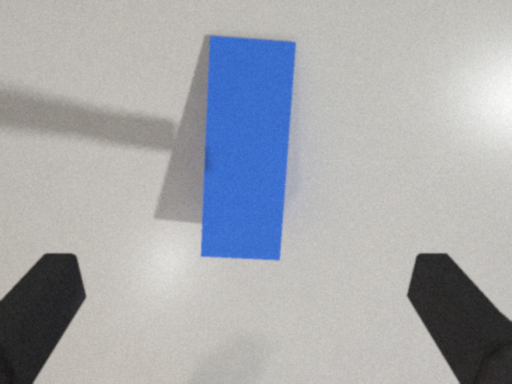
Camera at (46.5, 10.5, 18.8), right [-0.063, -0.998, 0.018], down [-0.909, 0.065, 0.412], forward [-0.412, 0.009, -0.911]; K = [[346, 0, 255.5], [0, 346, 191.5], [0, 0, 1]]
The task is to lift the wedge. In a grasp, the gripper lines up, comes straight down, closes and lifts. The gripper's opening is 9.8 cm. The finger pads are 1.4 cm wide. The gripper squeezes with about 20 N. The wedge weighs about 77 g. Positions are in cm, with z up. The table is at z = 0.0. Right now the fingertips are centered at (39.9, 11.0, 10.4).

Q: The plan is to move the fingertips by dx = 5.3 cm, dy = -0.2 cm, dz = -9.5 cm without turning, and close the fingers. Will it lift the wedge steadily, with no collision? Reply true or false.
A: false
